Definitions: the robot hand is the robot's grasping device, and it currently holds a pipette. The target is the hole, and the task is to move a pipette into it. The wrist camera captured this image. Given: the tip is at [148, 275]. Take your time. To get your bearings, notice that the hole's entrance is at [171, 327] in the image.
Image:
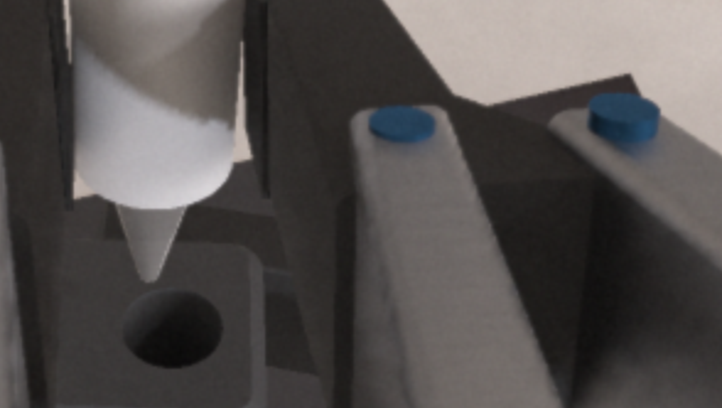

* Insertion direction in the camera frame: [0.04, 0.79, 0.61]
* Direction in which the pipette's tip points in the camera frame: [0.00, 0.81, 0.59]
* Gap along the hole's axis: 8.9 mm
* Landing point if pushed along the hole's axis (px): [149, 321]
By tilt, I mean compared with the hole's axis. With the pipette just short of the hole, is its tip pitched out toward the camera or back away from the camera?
Out toward the camera
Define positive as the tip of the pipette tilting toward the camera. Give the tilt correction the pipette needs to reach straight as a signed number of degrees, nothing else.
-2
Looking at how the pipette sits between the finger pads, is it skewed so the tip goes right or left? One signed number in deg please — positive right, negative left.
-4
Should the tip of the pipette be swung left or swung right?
It should be swung right.
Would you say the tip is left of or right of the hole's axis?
Left
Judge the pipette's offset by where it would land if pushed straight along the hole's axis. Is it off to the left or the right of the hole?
left
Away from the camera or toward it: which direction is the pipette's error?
Away from the camera.
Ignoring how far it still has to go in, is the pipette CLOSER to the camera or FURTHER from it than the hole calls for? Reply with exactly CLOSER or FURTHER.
FURTHER
